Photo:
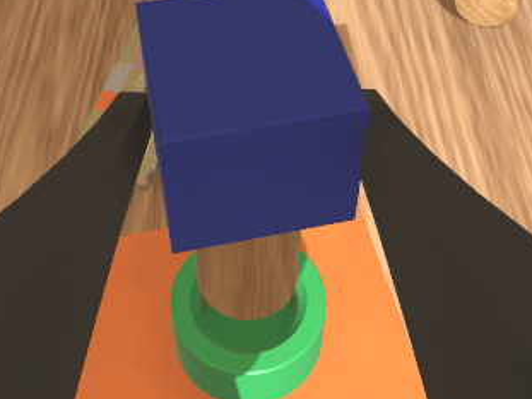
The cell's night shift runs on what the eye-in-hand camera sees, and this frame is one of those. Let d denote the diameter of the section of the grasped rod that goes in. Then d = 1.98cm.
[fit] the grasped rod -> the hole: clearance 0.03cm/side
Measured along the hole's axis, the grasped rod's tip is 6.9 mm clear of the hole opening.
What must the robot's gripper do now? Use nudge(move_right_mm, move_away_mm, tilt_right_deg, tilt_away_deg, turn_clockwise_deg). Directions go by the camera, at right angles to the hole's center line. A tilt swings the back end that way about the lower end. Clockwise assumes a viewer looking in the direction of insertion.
nudge(0.1, -0.1, 0, 0, 0)
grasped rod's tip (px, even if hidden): [247, 278]
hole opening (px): [248, 297]
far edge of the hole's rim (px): [247, 253]
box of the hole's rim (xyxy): [198, 253, 298, 344]
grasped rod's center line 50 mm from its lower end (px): [245, 107]
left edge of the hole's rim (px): [198, 297]
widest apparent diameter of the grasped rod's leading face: 80 px
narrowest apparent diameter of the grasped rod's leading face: 71 px
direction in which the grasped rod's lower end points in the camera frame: [0.00, 0.73, 0.68]
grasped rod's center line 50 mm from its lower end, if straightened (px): [245, 107]
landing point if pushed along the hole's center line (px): [247, 296]
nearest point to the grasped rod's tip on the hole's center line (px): [248, 278]
